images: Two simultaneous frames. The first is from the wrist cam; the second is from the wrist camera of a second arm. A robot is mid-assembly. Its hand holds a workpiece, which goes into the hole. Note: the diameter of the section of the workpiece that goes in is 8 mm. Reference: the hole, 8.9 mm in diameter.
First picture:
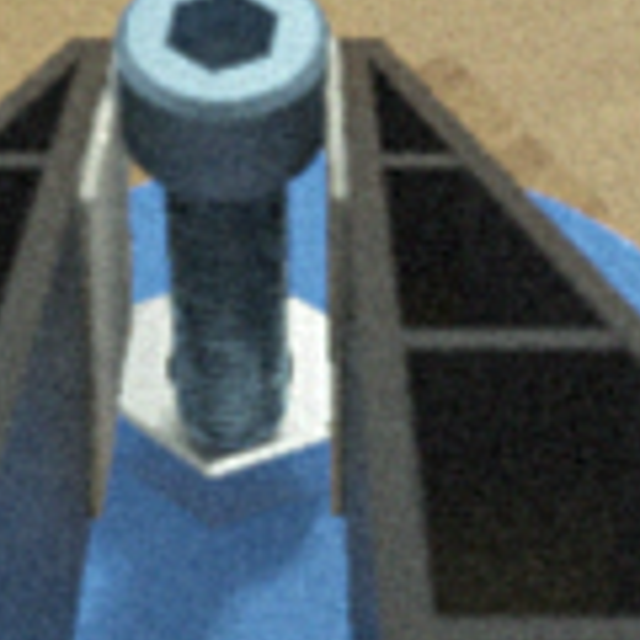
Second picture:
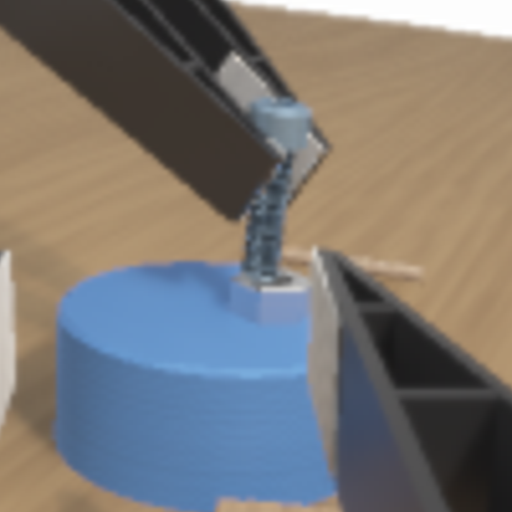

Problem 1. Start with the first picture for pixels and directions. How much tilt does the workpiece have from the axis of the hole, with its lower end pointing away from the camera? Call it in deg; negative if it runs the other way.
-3
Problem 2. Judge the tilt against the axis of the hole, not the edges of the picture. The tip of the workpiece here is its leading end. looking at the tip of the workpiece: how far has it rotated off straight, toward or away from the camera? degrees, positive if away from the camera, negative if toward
-3°
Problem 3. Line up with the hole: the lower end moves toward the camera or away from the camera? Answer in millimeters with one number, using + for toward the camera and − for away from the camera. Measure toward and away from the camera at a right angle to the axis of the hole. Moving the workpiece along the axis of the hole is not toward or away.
-3.2
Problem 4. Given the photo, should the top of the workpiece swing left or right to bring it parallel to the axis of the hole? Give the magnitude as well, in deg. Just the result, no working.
0 degrees
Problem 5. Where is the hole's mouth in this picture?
[230, 365]
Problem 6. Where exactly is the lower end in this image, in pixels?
[232, 402]
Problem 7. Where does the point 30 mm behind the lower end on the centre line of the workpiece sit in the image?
[224, 94]
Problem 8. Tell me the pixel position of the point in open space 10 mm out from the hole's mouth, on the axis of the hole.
[227, 277]
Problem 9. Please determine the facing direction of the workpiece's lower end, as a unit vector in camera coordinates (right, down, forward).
[-0.01, 0.64, 0.77]
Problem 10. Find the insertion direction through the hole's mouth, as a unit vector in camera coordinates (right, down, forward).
[-0.01, 0.60, 0.80]
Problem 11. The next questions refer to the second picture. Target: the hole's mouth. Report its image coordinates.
[272, 278]
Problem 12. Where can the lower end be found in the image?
[259, 273]
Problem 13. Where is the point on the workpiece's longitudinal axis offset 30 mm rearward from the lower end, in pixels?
[277, 130]
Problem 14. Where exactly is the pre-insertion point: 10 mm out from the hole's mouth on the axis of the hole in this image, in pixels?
[276, 231]
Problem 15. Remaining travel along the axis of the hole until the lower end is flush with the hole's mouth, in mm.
0.3 mm
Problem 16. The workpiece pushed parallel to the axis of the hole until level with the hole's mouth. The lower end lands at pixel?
[259, 274]
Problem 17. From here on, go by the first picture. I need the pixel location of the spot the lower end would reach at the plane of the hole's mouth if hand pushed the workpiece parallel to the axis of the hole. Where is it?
[232, 405]
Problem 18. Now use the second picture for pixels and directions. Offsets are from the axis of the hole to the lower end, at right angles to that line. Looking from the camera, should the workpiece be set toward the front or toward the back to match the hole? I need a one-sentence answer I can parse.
It should be set toward the front.
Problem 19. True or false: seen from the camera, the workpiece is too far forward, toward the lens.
False
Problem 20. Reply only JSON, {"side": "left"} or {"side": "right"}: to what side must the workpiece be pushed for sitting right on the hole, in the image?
{"side": "right"}
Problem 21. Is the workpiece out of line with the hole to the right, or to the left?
left
